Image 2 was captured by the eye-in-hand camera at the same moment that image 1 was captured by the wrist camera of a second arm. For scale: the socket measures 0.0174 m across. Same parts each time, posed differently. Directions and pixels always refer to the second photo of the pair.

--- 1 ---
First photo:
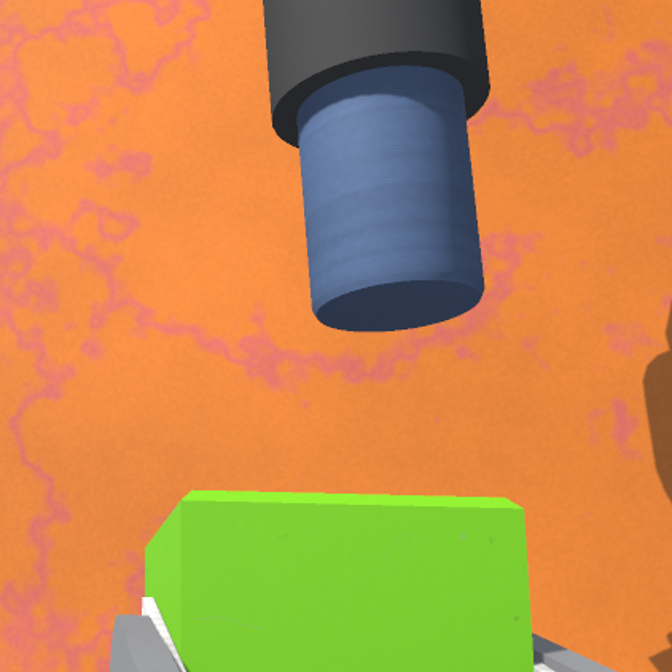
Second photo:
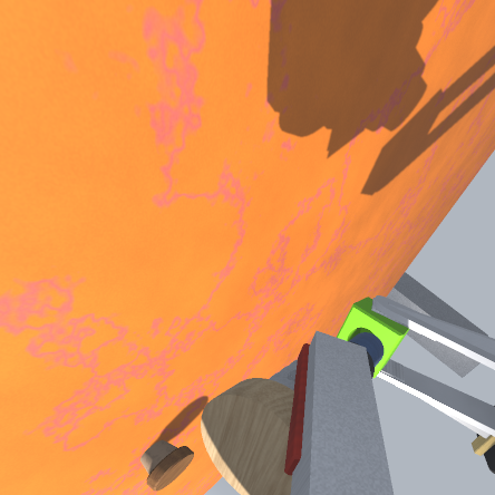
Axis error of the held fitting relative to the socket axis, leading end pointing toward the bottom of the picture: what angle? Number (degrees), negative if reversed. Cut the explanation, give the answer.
-3

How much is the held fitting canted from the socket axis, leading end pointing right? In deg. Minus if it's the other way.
+1

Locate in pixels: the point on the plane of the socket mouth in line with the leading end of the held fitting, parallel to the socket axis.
(380, 337)

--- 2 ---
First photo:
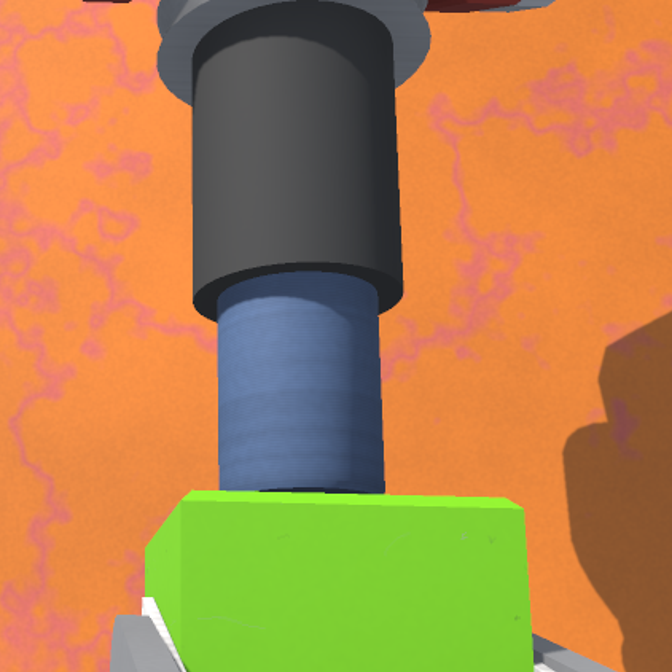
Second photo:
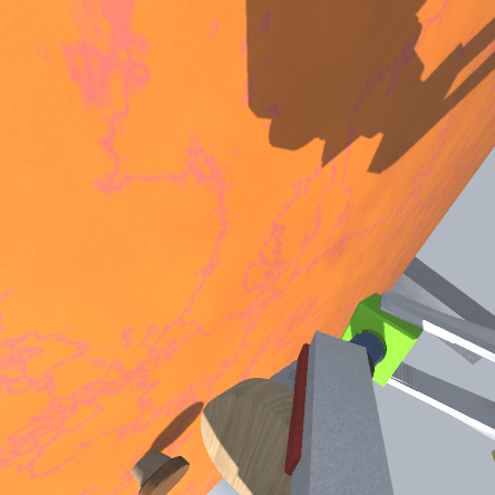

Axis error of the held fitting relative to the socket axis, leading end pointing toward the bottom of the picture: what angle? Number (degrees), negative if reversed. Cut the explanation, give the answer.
0

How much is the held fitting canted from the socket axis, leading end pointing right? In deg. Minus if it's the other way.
0

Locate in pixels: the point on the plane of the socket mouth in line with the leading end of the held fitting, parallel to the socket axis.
(368, 347)

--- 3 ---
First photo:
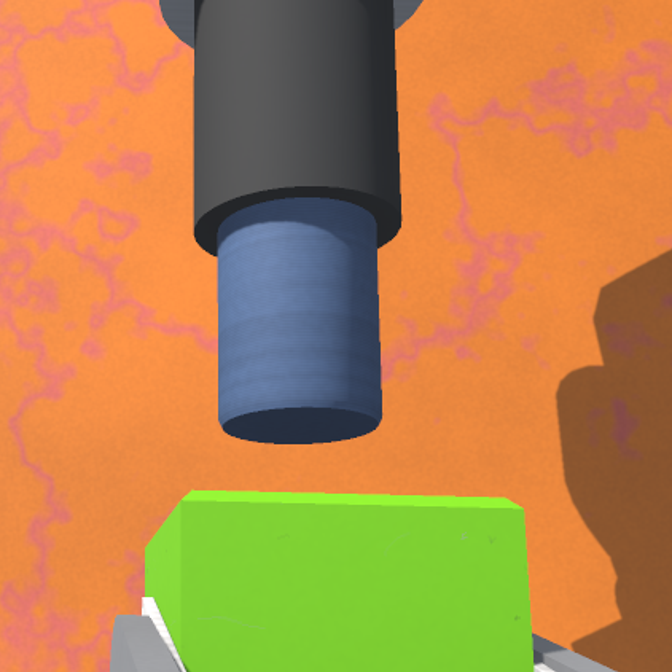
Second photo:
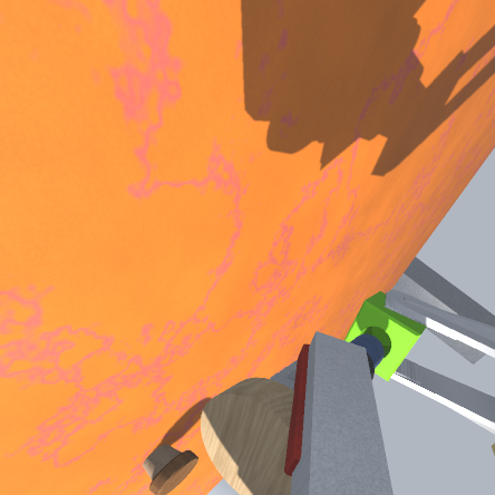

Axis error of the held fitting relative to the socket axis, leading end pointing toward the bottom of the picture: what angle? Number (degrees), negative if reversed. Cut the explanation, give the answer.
+1

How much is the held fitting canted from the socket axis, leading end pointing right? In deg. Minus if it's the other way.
0

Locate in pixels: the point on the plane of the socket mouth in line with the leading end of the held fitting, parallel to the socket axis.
(374, 343)
